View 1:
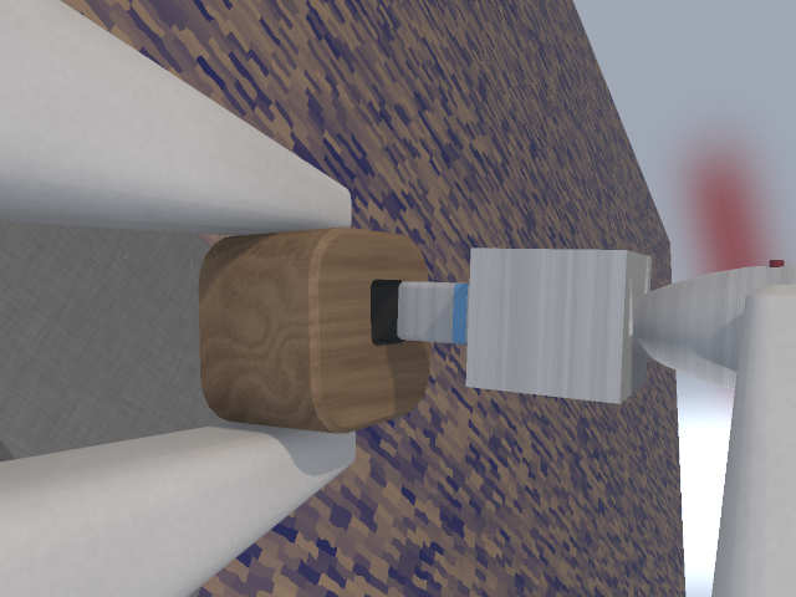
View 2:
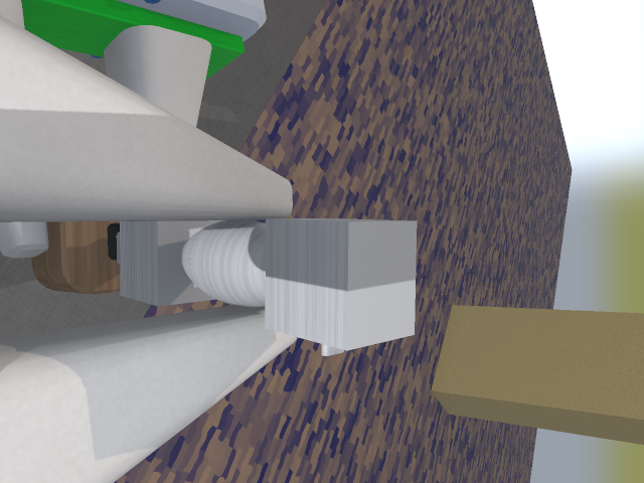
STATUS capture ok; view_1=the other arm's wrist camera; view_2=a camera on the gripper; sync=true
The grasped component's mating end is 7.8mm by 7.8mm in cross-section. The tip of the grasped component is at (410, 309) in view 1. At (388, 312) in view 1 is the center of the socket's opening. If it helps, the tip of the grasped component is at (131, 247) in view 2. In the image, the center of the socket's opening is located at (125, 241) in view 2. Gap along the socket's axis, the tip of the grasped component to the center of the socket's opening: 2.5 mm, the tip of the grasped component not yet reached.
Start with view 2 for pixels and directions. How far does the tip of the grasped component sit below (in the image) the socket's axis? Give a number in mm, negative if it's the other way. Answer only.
+1.6

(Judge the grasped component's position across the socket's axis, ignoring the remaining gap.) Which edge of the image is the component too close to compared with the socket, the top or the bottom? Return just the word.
bottom

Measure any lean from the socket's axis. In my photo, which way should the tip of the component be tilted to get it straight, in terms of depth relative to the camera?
Toward the camera

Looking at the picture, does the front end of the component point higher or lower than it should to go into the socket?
higher

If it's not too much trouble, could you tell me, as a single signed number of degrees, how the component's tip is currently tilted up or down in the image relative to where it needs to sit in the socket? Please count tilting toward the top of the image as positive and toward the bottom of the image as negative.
+4°

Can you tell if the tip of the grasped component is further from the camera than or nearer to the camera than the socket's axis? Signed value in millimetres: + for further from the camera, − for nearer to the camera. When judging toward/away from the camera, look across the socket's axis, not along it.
+0.3

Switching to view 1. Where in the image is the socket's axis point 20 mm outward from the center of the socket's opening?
(526, 311)

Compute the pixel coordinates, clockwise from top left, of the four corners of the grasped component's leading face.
(398, 281), (423, 281), (421, 335), (396, 339)

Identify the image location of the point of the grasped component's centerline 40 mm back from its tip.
(732, 328)

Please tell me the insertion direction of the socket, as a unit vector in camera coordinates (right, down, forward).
[-0.85, 0.01, 0.52]

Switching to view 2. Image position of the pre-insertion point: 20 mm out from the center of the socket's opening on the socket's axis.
(168, 239)

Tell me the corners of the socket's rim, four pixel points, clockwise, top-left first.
(108, 224), (140, 223), (141, 257), (109, 259)

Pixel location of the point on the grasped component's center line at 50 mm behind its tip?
(252, 264)

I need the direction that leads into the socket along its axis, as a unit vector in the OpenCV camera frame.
[-0.72, 0.02, 0.69]

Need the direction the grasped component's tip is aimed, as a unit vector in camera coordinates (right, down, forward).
[-0.68, -0.05, 0.73]

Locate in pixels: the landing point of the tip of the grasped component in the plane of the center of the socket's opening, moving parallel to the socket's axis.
(126, 247)

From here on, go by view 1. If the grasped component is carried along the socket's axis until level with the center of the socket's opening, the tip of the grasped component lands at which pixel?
(394, 309)
